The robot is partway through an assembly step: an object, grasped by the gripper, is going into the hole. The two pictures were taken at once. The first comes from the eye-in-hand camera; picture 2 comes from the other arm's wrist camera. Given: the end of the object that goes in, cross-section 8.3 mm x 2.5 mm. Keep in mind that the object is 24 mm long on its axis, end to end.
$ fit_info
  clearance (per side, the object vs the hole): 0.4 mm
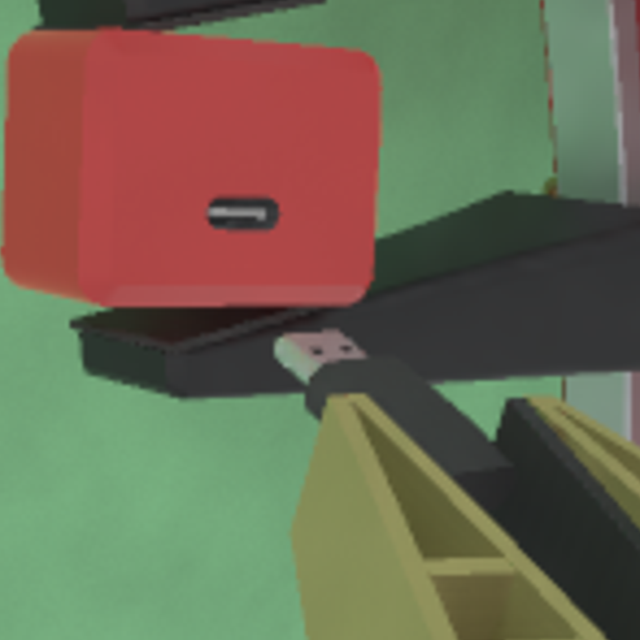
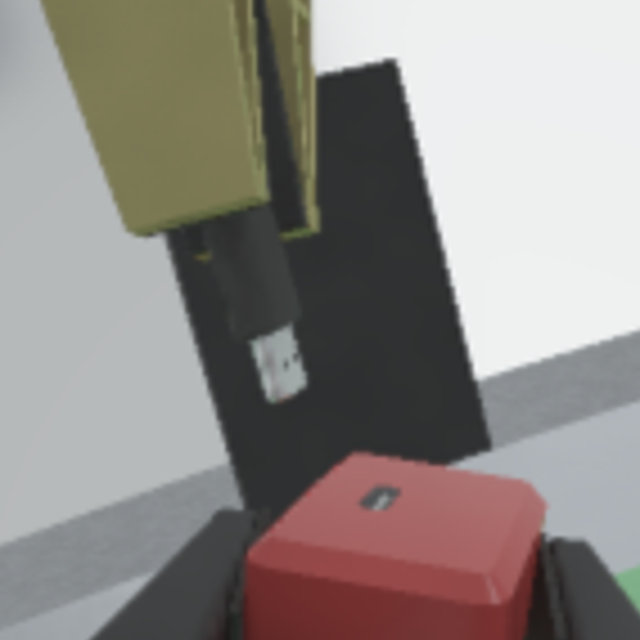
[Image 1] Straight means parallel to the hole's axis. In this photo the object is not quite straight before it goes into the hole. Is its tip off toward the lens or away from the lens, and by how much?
Toward the lens, 4°
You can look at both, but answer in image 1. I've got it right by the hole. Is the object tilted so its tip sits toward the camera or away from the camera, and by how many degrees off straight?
Tip toward the camera, 4°
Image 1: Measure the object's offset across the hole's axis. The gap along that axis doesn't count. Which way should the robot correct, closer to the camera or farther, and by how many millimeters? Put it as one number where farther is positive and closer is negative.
-1.9 mm
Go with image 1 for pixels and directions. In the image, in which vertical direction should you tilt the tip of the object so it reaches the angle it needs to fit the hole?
Down
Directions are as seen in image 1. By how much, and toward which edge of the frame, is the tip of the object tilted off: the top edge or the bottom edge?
21° toward the top edge
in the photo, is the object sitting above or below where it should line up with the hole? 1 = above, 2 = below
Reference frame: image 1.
2
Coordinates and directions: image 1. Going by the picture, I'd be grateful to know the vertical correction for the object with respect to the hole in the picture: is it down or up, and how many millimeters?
Up, 10.7 mm
